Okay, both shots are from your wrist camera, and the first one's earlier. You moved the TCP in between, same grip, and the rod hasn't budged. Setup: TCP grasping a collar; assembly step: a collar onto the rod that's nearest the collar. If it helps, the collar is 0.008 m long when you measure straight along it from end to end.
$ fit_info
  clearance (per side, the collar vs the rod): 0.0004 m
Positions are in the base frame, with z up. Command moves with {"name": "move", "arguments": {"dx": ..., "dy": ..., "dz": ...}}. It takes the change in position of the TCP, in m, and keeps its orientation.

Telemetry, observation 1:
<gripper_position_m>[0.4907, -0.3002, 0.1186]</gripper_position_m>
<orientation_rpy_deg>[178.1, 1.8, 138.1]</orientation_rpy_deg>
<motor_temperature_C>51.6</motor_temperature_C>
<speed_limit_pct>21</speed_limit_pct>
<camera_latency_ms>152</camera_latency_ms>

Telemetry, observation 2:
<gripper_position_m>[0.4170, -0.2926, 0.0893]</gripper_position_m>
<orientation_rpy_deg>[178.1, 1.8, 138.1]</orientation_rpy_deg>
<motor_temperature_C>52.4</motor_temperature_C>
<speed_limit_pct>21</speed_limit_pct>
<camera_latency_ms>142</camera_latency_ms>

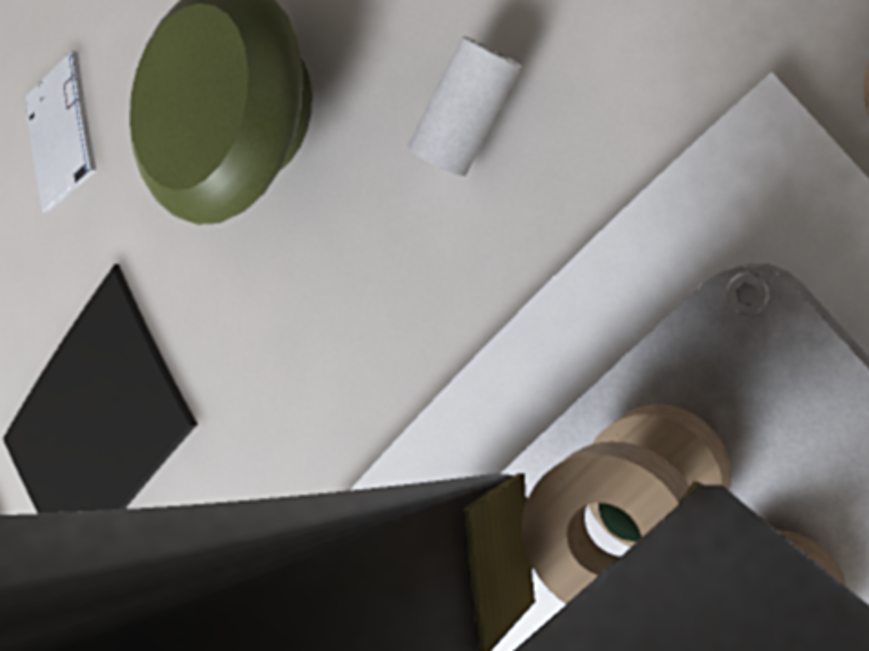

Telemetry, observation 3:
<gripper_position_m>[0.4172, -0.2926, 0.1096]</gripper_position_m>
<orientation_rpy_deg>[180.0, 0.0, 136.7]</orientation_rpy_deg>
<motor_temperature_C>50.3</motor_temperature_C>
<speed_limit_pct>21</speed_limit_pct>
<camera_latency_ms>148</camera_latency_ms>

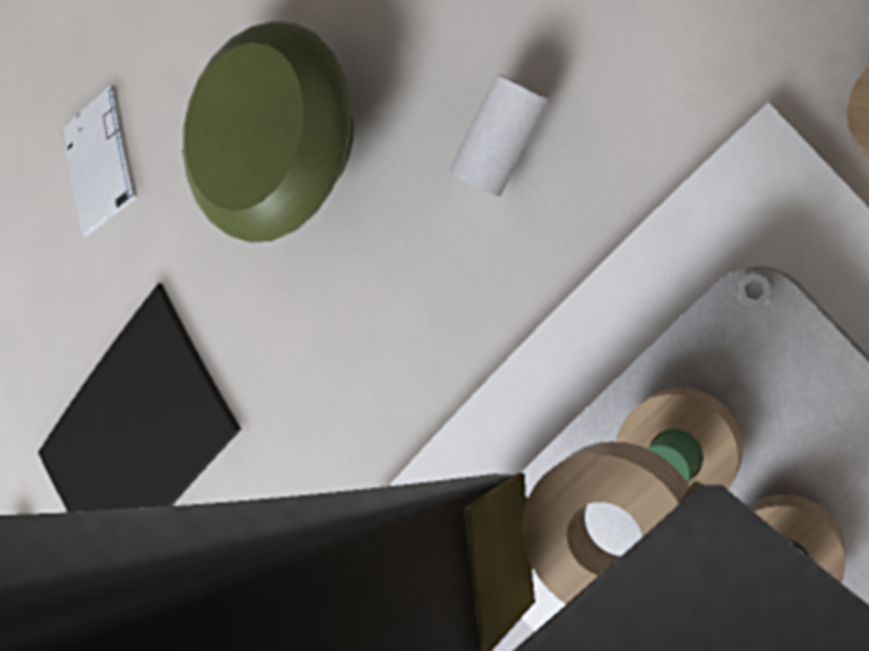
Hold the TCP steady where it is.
{"name": "move", "arguments": {"dx": 0.0000, "dy": 0.0000, "dz": 0.0000}}

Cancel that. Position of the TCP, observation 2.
[0.4170, -0.2926, 0.0893]
